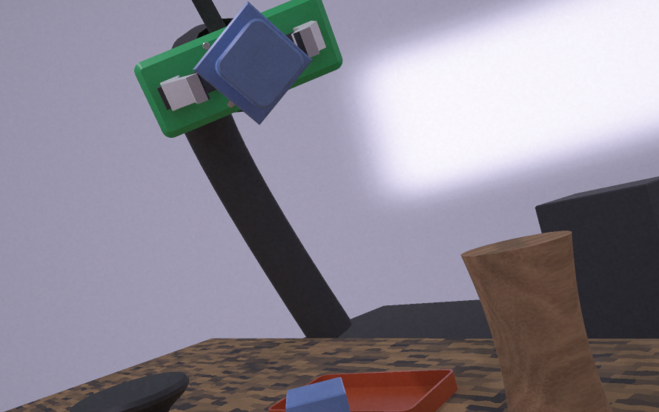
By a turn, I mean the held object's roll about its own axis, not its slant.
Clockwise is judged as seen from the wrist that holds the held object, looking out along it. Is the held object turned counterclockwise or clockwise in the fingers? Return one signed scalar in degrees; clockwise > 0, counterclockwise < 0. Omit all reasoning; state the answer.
27.7

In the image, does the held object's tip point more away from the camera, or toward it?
toward

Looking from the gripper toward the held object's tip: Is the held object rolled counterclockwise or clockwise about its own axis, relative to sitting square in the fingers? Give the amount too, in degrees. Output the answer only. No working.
clockwise, 27.7°

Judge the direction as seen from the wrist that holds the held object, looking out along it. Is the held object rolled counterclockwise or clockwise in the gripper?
clockwise
